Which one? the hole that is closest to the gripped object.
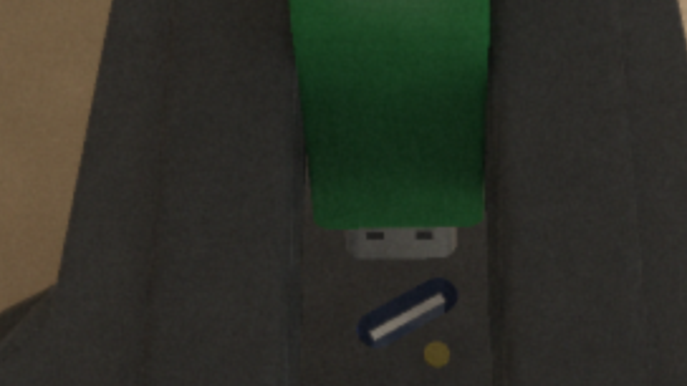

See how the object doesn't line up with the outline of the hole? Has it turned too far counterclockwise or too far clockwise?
clockwise
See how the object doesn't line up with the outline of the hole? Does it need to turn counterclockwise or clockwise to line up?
counterclockwise
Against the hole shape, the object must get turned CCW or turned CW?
CCW
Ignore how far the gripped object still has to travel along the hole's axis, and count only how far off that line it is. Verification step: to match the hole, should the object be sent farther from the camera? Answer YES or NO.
NO
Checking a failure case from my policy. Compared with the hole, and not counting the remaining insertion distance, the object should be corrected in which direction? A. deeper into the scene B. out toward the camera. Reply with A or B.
B
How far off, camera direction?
1 mm too far from the camera.
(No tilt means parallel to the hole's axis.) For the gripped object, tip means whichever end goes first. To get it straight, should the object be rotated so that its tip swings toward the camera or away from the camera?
Away from the camera
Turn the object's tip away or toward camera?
away
